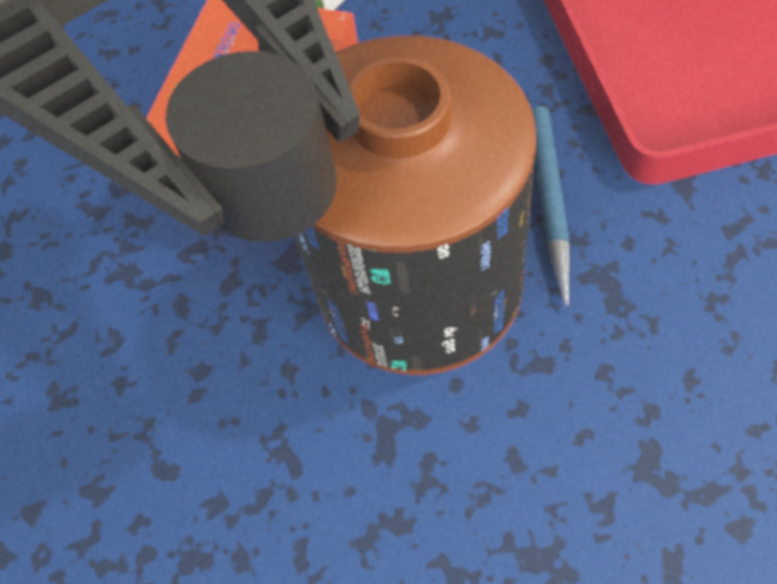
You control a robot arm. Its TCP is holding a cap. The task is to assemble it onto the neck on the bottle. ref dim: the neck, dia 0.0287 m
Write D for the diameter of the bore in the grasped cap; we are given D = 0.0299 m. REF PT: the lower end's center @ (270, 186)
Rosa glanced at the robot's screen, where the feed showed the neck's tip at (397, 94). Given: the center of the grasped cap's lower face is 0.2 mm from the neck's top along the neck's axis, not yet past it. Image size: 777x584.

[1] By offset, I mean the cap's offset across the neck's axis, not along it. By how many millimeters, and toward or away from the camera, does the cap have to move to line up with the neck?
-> 21.9 mm away from the camera.
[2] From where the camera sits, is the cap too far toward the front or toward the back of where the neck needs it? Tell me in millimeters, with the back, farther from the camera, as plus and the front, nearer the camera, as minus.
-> -21.9 mm
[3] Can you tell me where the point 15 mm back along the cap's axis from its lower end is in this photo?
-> (256, 149)
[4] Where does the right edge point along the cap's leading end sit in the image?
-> (336, 173)
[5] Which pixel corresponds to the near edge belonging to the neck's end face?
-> (408, 133)
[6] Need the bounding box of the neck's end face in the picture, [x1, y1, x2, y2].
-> [346, 57, 448, 134]
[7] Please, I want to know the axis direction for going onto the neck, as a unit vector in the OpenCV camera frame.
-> [0.00, 0.46, 0.89]
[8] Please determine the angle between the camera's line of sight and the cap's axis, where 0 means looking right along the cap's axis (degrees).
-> 38 degrees
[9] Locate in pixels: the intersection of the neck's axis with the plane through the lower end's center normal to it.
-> (397, 94)
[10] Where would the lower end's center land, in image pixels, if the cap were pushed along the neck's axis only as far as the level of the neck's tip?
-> (270, 186)
